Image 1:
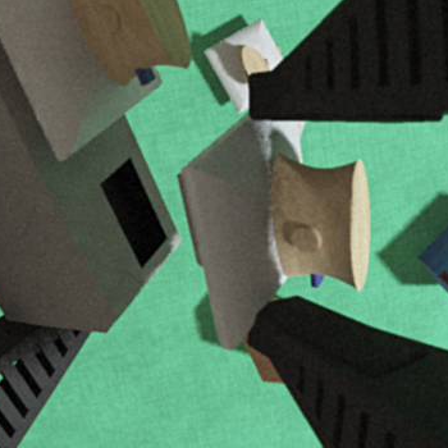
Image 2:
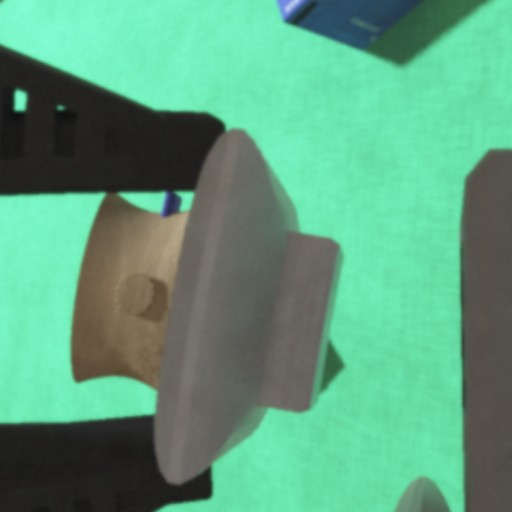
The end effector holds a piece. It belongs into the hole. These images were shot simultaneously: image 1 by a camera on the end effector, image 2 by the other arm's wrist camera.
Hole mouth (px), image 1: [135, 213]
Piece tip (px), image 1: [201, 206]
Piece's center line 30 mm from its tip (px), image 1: [342, 226]
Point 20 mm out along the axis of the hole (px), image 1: [211, 205]
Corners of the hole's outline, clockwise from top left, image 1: [99, 184], [130, 157], [167, 238], [141, 269]
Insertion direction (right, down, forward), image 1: [-0.78, 0.15, 0.60]
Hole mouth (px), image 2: [462, 325]
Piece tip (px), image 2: [327, 328]
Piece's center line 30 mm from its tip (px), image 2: [115, 290]
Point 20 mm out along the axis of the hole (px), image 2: [309, 328]
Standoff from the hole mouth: 18 mm
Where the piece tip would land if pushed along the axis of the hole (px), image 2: [462, 325]
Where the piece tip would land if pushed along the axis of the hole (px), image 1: [136, 212]

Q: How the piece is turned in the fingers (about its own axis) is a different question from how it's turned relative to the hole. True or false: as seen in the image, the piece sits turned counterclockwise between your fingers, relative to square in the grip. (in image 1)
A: True

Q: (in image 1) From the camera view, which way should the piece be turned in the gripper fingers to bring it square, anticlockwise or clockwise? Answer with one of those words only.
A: clockwise

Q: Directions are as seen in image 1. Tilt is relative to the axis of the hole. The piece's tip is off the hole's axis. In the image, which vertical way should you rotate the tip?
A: Down

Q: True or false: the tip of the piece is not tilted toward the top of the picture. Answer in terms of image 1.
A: False

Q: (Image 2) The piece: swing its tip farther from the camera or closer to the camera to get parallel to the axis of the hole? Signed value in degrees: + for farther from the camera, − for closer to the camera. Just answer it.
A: -5
